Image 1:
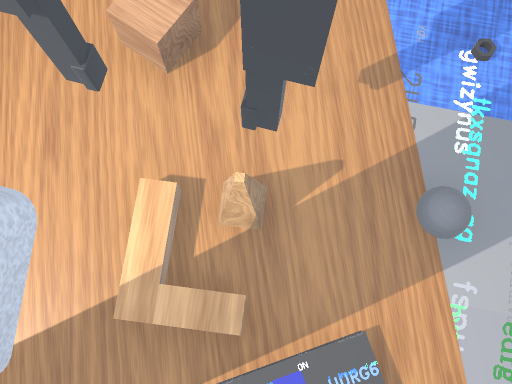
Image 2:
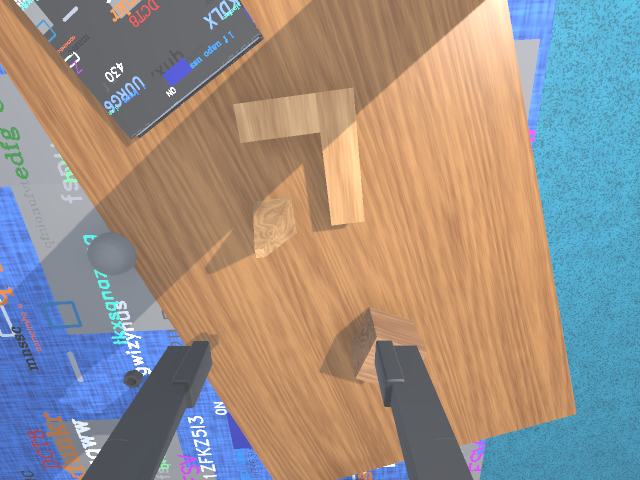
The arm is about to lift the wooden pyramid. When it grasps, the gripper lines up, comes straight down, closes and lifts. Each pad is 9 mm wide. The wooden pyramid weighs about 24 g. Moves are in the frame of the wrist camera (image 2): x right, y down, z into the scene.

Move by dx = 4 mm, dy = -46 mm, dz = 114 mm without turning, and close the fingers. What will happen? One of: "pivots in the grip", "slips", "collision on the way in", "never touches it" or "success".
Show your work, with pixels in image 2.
Open fingertips: (266, 239) and (354, 238)
Their height above the table: 55 mm
Way in: a finger hits the wooden pyramid at (256, 257).
Answer: collision on the way in

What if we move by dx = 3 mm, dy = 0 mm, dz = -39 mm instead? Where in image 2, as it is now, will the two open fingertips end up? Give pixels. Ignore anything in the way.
(178, 399) and (409, 398)

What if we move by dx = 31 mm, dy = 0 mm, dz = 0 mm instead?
(288, 352) and (452, 352)
